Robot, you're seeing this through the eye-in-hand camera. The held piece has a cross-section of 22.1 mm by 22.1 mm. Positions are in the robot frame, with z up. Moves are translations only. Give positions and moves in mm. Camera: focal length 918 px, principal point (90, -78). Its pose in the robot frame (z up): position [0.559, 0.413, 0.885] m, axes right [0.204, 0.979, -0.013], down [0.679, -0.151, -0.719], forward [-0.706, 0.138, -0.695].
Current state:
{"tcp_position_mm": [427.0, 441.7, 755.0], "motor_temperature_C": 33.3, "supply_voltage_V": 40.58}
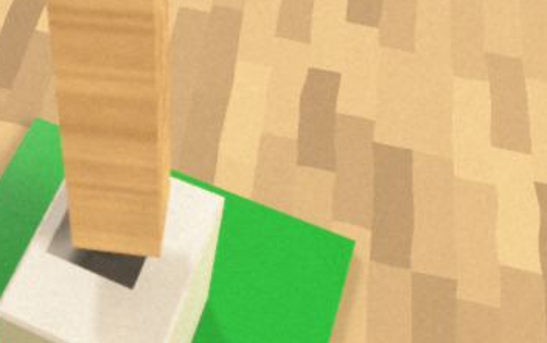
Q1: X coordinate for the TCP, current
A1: 427.0 mm
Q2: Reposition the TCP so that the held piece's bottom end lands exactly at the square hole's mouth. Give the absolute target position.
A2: [423.3, 438.5, 742.2]
